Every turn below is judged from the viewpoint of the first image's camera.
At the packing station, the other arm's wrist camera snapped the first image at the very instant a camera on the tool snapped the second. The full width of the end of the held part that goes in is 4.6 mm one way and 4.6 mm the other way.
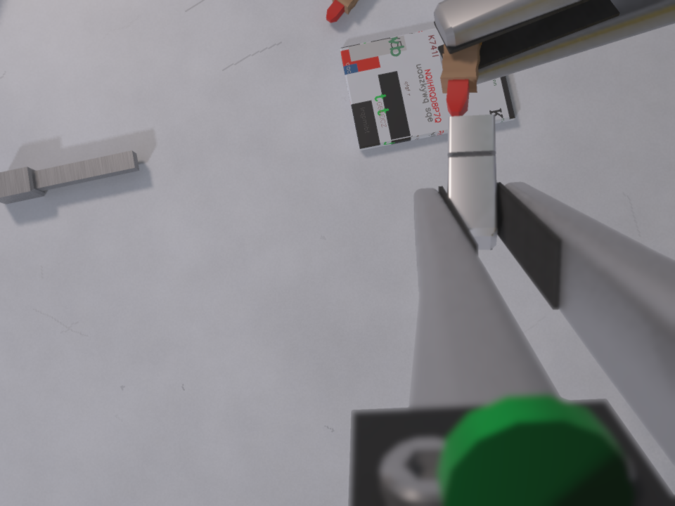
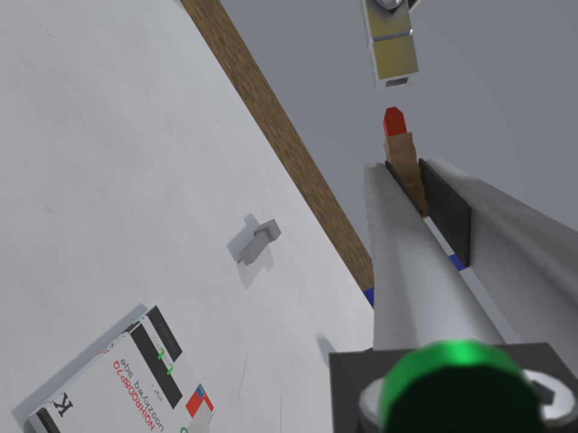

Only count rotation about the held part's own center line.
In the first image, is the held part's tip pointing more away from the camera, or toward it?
toward
